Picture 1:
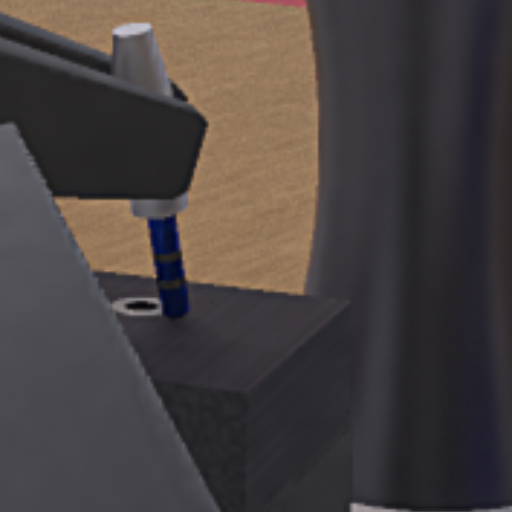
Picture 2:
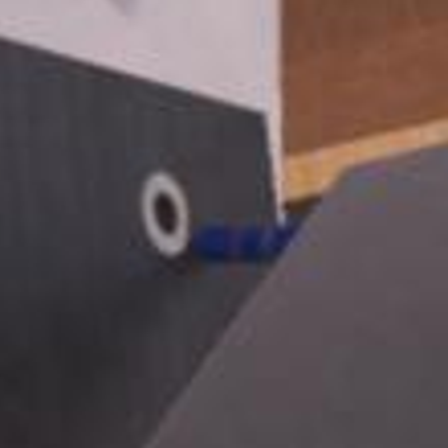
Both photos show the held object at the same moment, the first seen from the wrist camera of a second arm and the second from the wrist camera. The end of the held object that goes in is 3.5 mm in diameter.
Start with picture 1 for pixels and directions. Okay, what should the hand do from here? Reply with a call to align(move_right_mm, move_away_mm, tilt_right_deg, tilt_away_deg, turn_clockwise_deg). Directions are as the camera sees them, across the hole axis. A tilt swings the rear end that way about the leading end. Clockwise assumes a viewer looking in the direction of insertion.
align(-4.2, 4.6, 9, 8, 0)
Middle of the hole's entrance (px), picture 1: [141, 306]
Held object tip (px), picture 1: [176, 314]
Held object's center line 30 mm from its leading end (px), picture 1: [139, 80]
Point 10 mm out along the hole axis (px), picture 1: [142, 227]
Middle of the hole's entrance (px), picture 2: [165, 213]
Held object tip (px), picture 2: [204, 245]
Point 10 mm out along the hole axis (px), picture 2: [259, 191]
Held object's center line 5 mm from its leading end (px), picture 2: [247, 244]
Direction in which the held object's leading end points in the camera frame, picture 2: [-0.88, 0.07, 0.47]
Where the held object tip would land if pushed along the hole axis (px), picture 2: [200, 246]
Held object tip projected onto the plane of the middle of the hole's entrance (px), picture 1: [176, 317]
